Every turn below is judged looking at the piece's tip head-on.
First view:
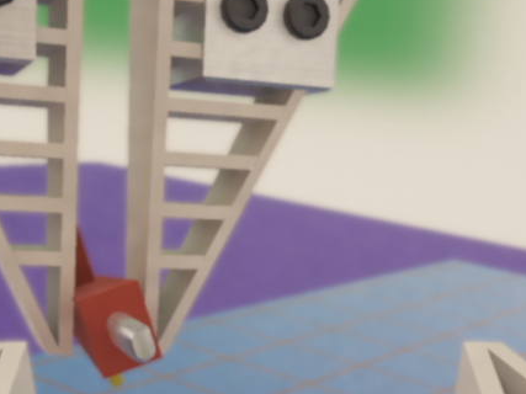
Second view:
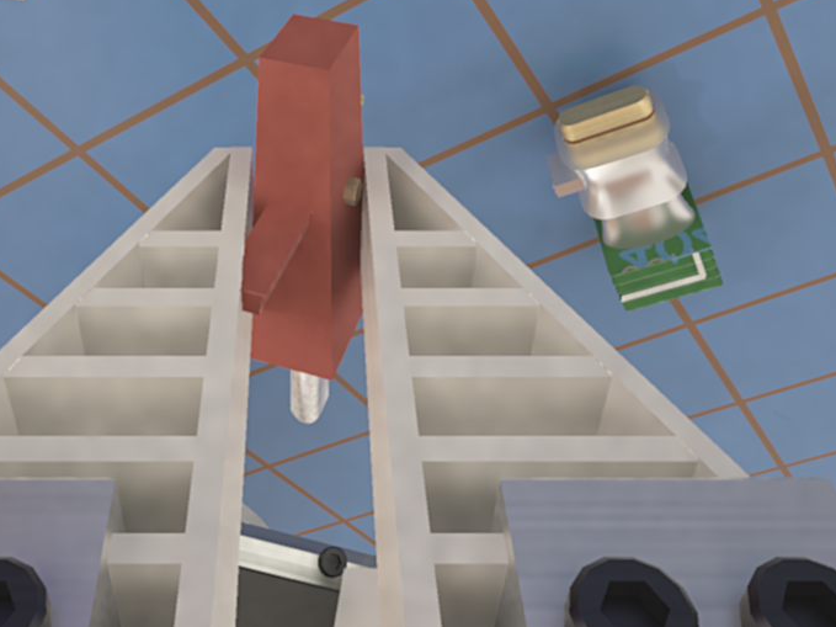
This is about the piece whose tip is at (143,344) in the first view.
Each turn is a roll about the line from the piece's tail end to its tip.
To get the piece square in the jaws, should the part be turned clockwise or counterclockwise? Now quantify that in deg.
clockwise, 20 degrees
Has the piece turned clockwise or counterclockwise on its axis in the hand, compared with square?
counterclockwise
